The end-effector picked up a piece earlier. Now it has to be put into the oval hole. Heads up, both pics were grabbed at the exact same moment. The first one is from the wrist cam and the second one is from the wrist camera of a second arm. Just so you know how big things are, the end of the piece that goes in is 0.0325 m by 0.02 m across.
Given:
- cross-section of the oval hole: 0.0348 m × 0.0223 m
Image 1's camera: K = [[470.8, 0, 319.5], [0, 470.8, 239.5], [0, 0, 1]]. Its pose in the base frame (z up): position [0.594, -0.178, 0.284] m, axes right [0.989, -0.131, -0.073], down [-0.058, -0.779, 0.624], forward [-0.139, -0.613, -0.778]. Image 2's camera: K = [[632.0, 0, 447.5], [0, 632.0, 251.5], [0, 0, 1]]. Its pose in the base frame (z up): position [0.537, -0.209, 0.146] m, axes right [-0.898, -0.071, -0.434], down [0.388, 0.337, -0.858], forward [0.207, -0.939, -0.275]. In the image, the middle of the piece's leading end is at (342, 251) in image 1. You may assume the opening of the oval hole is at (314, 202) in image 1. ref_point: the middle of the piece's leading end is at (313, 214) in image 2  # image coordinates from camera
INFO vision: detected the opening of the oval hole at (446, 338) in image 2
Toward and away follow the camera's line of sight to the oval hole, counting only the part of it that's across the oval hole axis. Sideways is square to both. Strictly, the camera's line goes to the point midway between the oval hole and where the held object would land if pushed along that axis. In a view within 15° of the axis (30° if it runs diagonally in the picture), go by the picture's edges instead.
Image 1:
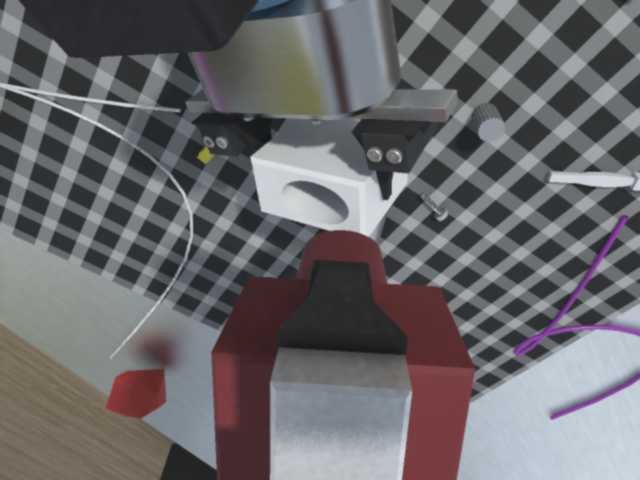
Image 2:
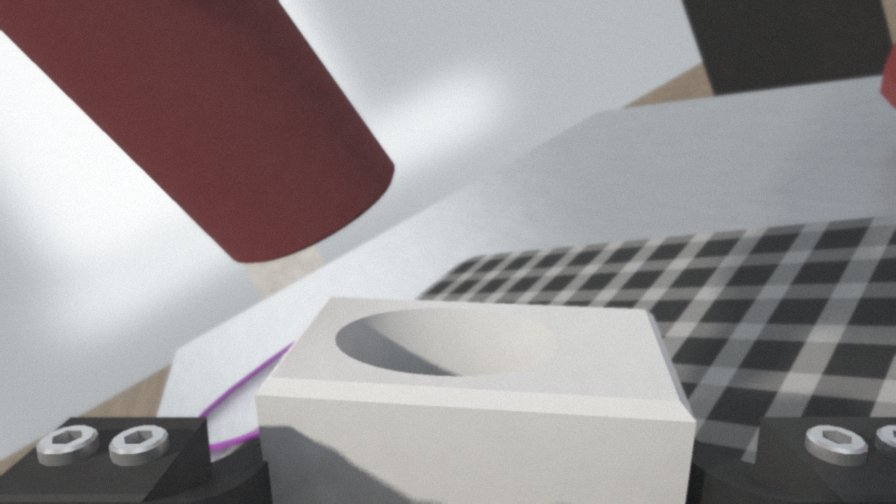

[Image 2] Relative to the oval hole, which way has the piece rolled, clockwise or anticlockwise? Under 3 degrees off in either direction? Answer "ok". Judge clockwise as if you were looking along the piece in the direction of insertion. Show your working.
Across its leading end, its midline runs from (243, 246) to (391, 179)
Matched to the oval hole, that would run from (243, 247) to (391, 179)
So it's rolled about 0°
Final answer: ok
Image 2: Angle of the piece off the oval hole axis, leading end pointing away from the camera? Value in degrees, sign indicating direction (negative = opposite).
+16
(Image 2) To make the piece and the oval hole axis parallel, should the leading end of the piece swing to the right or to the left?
left
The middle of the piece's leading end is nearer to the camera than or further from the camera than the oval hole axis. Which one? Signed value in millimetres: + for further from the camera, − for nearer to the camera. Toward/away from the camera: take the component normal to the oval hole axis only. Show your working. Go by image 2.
Image 2: leading end at (313, 214), oval hole at (446, 338)
Image 1: leading end at (342, 251), oval hole at (314, 202)
Let g be the gap along the axis, d the offset away from image 2's camera, and s the offset to the right in image 2
s ≈ -19.7 mm
In image 2 it looks 20.1 mm out along the axis: 0.89 g + 0.46 d + 0.05 s = 20.1
In image 1 it looks 22.4 mm across the axis (right is positive): 0.79 d - 0.61 s = 22.4
Solving: g = 16.9 mm, d = 13.1 mm
Final answer: +13.1
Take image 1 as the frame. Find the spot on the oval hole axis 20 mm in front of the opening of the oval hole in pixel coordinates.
(291, 228)
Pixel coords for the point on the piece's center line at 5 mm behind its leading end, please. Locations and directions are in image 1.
(342, 256)
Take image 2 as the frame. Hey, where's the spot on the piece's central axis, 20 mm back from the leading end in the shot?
(229, 116)
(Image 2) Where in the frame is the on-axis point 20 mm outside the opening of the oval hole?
(444, 213)
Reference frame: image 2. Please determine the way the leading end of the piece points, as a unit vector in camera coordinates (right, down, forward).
[0.48, 0.67, 0.56]
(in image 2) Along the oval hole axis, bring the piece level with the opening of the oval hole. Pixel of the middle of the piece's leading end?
(322, 310)
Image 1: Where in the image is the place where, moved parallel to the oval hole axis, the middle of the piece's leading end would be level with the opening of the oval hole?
(359, 228)
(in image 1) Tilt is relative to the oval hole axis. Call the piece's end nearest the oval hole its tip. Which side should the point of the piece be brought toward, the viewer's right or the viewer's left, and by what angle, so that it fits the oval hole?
The viewer's right, 9°
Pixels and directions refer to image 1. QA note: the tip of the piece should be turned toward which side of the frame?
Right
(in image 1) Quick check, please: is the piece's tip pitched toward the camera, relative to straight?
No
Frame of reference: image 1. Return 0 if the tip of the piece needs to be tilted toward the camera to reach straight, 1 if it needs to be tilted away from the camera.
0
